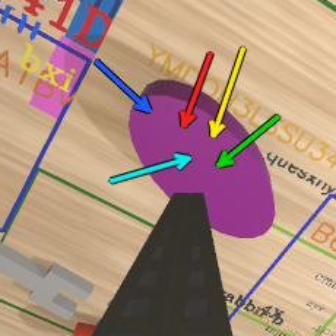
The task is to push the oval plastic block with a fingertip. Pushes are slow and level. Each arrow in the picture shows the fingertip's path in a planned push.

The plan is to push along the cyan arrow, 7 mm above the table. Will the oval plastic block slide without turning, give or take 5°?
Yes

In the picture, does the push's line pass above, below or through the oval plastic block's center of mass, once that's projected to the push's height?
Through it

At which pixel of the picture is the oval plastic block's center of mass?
[206, 159]

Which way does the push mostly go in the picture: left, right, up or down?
right
